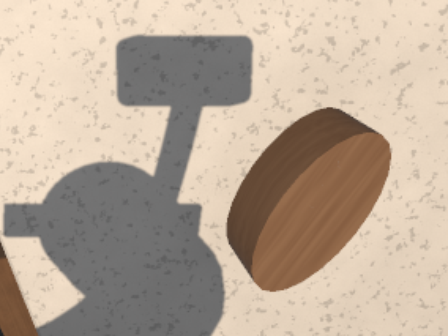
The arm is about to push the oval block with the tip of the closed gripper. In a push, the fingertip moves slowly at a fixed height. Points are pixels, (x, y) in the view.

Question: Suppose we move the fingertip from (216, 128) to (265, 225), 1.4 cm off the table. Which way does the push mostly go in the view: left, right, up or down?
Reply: down

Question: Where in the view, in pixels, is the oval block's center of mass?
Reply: (301, 198)

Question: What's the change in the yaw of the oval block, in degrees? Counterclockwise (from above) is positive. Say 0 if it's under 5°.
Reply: 35
